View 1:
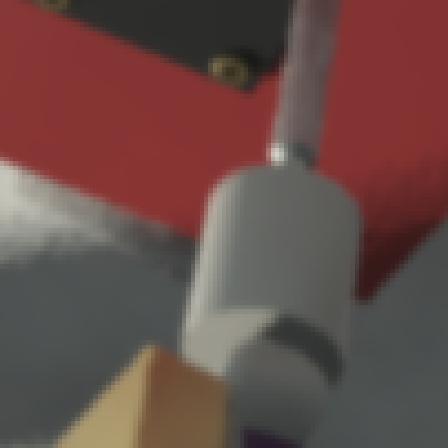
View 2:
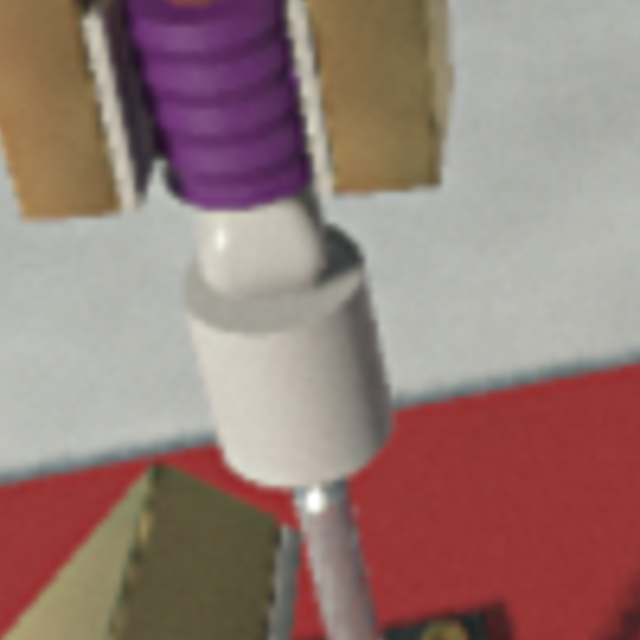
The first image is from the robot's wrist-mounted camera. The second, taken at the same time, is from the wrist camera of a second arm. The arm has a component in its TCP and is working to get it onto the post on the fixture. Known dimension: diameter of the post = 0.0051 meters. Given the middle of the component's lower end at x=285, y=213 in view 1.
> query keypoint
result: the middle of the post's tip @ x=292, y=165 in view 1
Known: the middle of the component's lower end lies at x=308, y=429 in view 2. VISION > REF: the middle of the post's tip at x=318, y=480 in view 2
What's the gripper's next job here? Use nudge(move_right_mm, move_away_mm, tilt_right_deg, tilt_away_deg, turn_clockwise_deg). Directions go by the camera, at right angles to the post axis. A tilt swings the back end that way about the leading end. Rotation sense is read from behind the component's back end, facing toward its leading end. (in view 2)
nudge(-0.1, 0.0, 0, 0, 0)

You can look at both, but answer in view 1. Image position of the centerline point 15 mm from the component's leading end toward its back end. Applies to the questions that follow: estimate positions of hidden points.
x=266, y=332

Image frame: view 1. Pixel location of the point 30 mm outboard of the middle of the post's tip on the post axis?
x=253, y=407

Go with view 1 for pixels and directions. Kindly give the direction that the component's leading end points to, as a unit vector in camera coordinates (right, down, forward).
[0.12, -0.77, 0.63]

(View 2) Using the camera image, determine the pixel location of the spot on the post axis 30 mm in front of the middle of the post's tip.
x=259, y=223

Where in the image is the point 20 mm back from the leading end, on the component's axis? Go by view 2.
x=268, y=256

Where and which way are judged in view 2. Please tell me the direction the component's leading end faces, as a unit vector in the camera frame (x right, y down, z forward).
[0.10, 0.75, 0.65]

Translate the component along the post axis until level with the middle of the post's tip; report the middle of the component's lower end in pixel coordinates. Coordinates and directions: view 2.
x=320, y=480

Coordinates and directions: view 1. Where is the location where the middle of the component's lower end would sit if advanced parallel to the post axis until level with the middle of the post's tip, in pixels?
x=293, y=166
